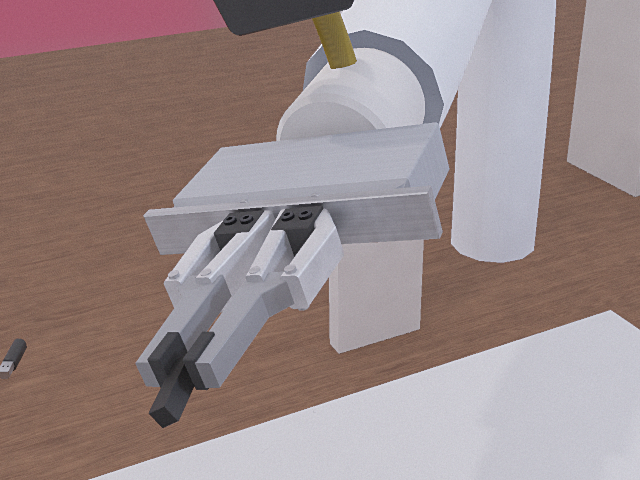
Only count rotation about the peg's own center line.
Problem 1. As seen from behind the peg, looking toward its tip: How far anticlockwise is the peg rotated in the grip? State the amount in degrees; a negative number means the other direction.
-20
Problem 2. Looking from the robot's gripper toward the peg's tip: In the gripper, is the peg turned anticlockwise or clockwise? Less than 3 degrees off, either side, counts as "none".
clockwise
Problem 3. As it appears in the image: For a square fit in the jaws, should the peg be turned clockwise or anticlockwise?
clockwise
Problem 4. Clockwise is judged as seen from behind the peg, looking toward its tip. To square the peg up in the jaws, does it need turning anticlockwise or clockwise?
anticlockwise
